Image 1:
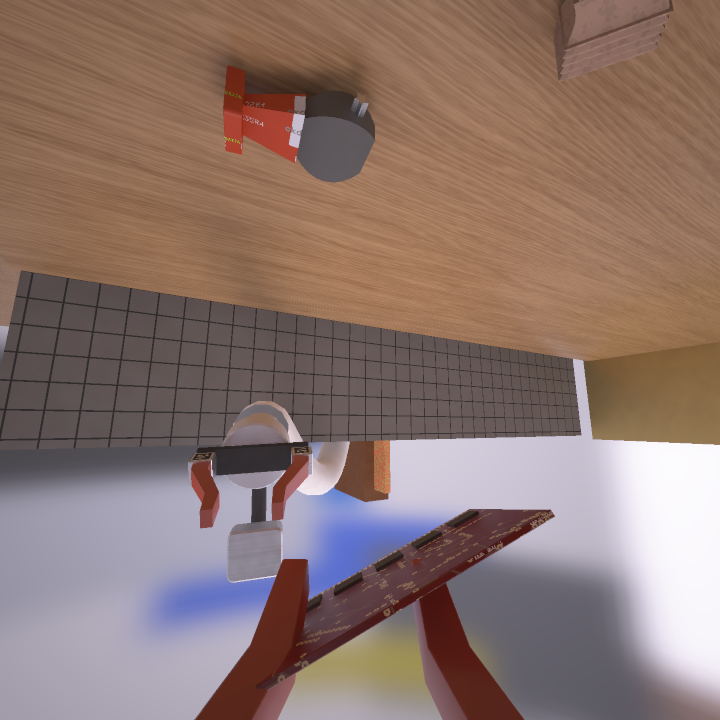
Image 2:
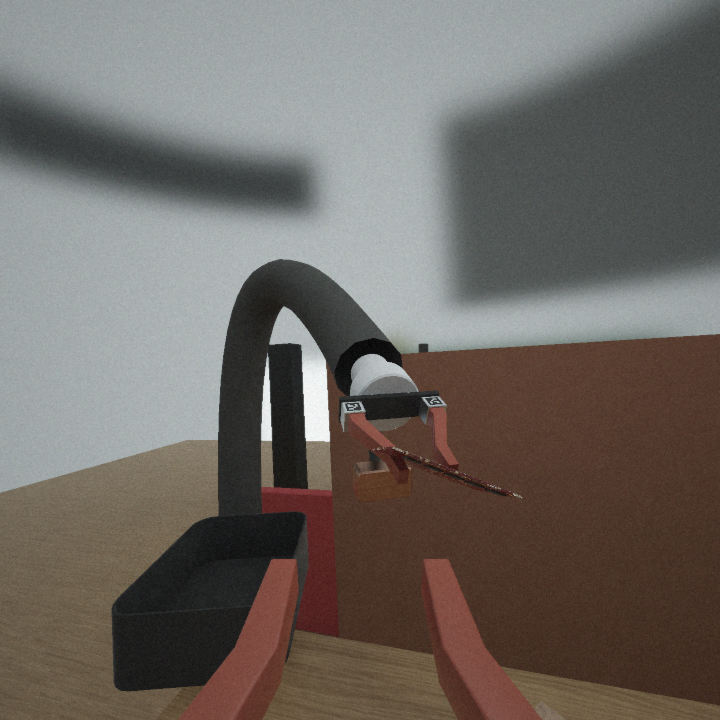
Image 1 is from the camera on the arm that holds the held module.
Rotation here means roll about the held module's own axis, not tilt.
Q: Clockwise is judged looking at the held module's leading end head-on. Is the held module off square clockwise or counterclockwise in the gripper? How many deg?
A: clockwise, 25 deg

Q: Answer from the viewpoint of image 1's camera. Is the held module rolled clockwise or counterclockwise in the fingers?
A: counterclockwise
